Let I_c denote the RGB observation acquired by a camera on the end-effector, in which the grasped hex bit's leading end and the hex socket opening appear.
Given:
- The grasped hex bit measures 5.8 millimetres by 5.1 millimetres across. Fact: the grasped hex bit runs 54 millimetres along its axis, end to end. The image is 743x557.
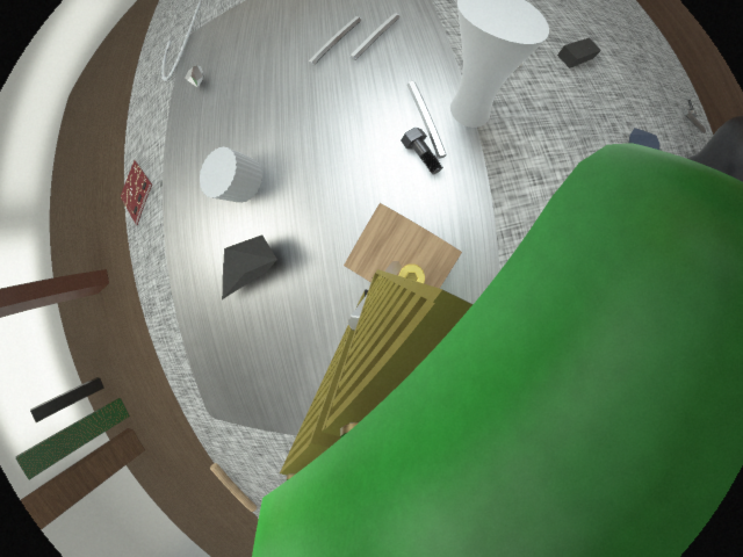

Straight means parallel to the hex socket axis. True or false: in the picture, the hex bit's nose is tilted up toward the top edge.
True

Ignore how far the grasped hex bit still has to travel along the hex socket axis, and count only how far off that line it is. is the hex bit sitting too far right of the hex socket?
no

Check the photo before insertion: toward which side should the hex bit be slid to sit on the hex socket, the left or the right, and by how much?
The right, 7.5 mm

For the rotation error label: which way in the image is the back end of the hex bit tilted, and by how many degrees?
Left, 8°

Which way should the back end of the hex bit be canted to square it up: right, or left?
It should be canted right.

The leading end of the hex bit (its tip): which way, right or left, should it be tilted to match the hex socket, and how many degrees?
Left, 8°

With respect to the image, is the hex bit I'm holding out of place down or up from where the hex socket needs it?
up

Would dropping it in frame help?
Yes

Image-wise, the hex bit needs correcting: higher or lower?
Lower
